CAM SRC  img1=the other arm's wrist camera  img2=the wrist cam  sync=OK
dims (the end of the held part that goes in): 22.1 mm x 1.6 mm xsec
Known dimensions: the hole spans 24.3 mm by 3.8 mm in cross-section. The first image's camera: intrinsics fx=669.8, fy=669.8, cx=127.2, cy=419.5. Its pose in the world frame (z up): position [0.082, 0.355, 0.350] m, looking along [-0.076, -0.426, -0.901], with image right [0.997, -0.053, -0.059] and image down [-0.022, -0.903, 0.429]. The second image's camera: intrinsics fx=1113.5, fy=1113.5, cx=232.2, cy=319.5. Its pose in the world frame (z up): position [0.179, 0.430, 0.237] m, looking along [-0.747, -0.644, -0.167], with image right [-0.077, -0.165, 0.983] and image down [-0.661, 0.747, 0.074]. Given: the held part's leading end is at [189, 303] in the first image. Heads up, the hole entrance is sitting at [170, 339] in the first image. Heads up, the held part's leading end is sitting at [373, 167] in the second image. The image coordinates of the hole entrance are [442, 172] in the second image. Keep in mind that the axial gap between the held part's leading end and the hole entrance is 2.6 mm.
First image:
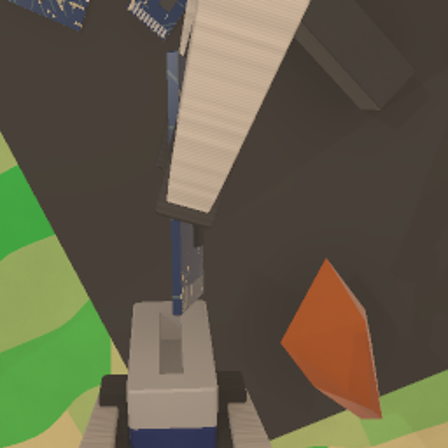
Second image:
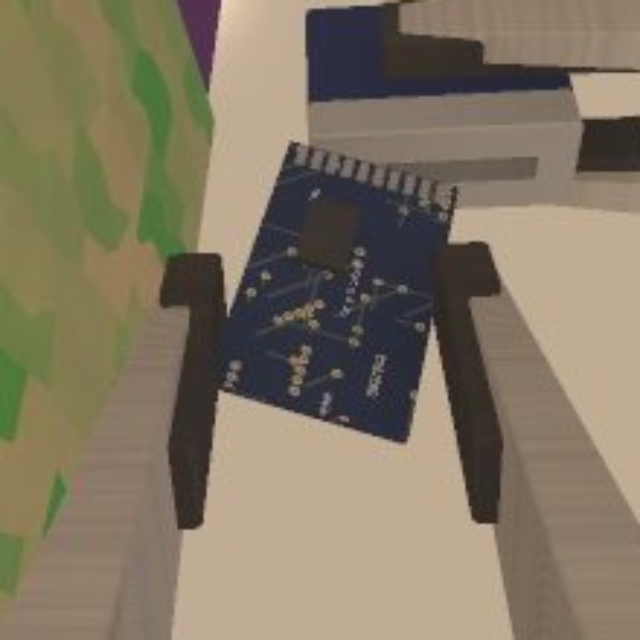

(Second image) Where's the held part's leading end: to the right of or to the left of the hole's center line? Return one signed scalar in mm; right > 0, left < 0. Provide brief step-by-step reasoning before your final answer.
Tip at [373, 167], hole at [442, 172]
Gap along the axis ≈ 2.6 mm
Pushed straight in, it lands at [371, 154]
Its miss has a component of 67.7 px left
Scale that way ≈ 7.81 px/mm
Offset = 67.7 / 7.81 = 8.7 mm
Answer: -8.7

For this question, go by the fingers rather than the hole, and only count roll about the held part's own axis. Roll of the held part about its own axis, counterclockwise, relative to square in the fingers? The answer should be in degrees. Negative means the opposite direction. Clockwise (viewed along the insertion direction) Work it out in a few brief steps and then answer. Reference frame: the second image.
Across its tip, its midline runs from [289, 144] to [457, 190]
Square in the fingers, that would run from [288, 158] to [460, 176]
So it's rolled about 12° clockwise
Answer: -12

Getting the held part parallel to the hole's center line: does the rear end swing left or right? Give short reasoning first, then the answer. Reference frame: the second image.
Tip at [373, 167]
30 mm back along its center line: [324, 343]
If it were straight, that would be at [387, 347]
The difference has a component of 62.1 px left
At about 9.11 px/mm, that's 62.1 / 9.11 = 6.8 mm
Its rear end leans asin(6.8 / 30) = 13° that way, so its tip points right
Answer: Right

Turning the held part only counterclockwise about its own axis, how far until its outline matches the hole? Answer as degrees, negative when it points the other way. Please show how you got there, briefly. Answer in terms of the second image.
Across its tip, its midline runs from [289, 144] to [457, 190]
Matched to the hole, that would run from [288, 158] to [460, 176]
So it's rolled about 12° clockwise
Answer: 12

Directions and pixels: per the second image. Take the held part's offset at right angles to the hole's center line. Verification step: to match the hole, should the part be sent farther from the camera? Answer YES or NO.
YES
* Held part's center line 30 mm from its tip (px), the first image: [187, 125]
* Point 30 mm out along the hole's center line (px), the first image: [165, 159]
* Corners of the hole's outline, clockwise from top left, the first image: [159, 311], [179, 310], [183, 373], [159, 374]
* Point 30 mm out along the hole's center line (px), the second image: [466, 348]
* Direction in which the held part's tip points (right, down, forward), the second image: [0.26, -0.74, 0.63]
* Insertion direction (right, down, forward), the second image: [0.03, -0.75, 0.66]
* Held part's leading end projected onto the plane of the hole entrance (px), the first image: [189, 317]
